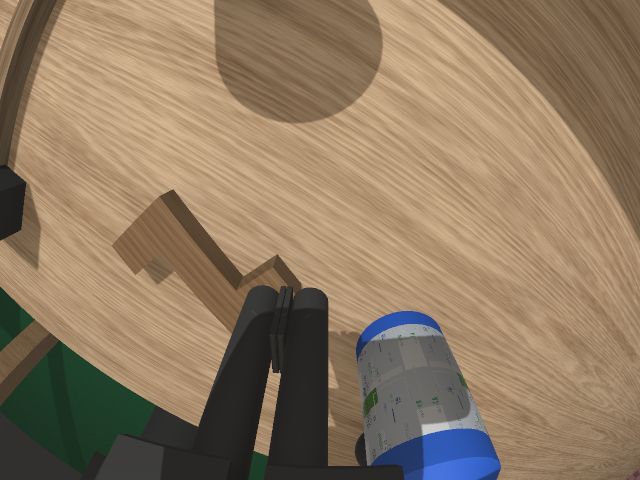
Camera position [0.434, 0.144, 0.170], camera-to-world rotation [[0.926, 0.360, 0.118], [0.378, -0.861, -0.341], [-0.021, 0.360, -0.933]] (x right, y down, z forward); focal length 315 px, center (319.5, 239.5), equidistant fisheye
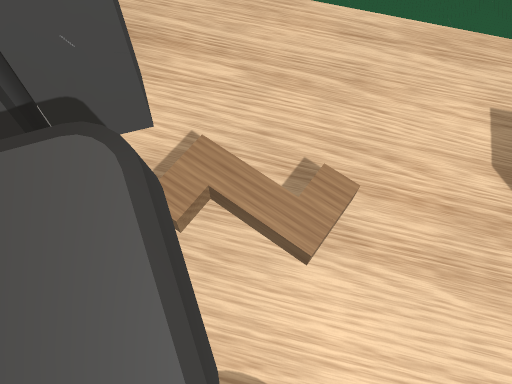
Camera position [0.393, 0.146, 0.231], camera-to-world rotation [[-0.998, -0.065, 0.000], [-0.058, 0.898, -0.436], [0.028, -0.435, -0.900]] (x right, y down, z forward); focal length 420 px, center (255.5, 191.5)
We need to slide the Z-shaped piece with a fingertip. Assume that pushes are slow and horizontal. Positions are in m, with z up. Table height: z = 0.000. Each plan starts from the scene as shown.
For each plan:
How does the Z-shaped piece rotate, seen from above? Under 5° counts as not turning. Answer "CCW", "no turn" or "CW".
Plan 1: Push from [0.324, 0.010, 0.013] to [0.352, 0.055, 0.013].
CW
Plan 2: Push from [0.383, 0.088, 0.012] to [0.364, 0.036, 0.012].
CCW
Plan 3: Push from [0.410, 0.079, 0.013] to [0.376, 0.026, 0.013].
CCW
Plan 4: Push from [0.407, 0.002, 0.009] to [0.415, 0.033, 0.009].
CCW
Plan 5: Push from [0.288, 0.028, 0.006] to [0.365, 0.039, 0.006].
no turn
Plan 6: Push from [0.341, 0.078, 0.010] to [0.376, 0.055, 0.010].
no turn
